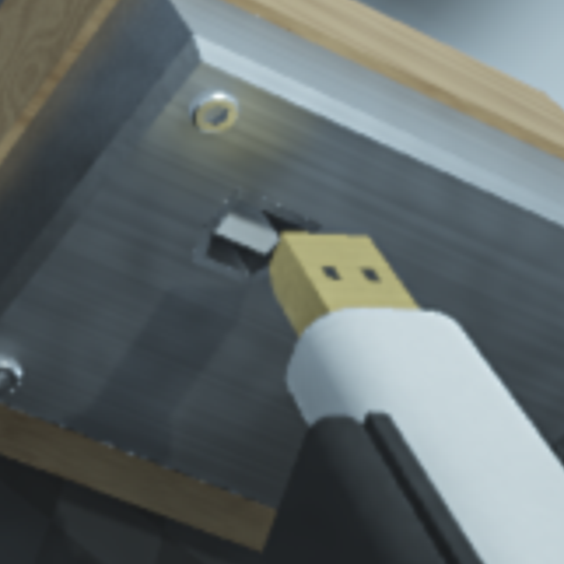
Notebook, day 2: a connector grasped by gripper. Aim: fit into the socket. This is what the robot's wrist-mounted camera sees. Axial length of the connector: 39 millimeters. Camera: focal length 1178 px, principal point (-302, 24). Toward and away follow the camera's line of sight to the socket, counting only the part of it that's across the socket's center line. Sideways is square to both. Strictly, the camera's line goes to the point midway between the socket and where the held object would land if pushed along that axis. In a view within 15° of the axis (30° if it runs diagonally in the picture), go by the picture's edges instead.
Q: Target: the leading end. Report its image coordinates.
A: (312, 262)
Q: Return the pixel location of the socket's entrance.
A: (250, 240)
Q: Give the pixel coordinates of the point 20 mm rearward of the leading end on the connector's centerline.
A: (415, 427)
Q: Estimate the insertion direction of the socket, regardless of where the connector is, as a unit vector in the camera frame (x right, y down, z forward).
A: [0.04, -0.47, 0.88]
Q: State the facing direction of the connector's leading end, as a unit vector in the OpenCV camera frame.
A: [0.03, -0.49, 0.87]
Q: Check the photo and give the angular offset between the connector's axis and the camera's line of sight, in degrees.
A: 46°
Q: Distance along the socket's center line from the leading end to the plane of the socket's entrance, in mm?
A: 8.7 mm
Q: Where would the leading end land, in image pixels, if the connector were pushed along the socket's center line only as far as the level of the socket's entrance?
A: (276, 207)
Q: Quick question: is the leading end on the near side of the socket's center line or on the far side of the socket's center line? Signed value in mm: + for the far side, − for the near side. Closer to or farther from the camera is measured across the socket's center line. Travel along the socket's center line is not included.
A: -2.5
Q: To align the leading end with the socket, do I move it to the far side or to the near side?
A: Far side
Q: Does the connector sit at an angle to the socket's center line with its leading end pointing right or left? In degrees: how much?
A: 0°
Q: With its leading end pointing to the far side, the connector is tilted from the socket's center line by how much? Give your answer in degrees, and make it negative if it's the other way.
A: -1
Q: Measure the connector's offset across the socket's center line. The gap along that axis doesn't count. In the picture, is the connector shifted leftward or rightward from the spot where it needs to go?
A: It's shifted rightward.
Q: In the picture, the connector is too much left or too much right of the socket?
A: Too much right
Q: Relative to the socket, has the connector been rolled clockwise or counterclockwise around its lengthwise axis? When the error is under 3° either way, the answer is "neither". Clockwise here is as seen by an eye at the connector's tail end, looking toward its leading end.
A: Counterclockwise
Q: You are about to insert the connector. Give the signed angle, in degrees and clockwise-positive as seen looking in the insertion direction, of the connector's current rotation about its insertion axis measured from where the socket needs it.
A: -23°
